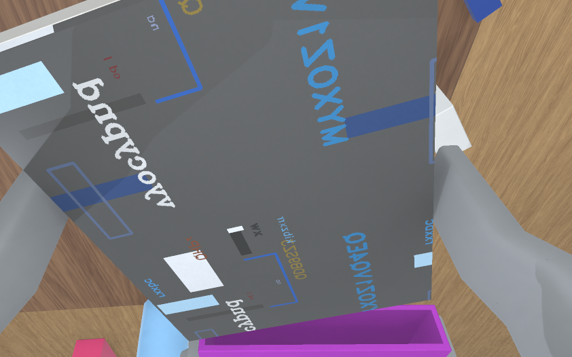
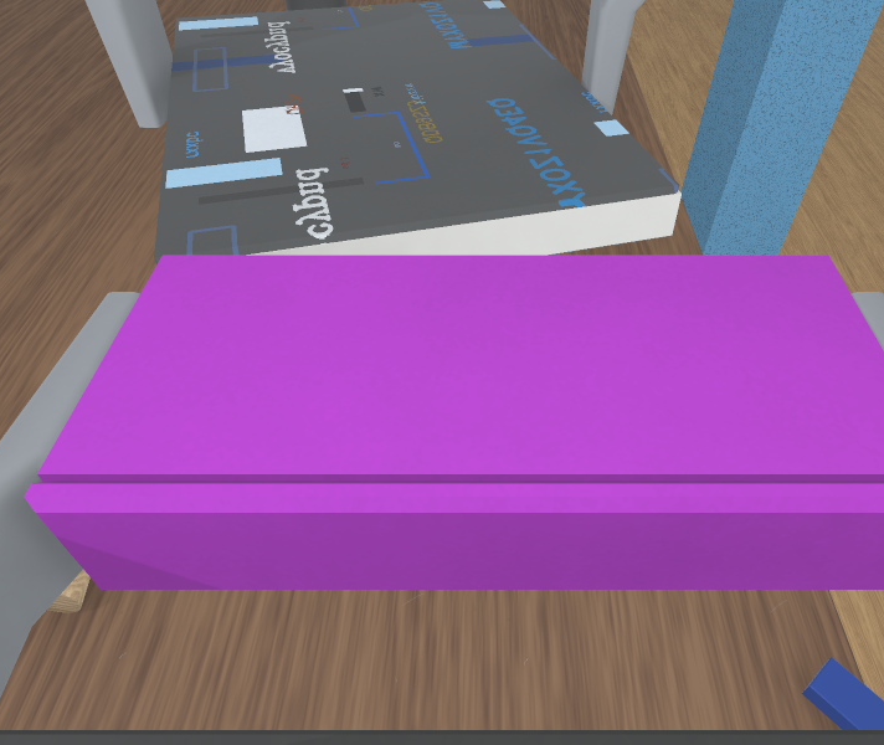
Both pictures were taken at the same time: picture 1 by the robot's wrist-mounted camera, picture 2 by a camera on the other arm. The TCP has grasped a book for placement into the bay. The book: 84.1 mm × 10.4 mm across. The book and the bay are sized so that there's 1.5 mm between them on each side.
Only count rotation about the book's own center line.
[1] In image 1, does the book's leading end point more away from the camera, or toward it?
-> Away
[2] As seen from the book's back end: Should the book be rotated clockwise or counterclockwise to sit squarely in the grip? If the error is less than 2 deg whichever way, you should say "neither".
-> neither
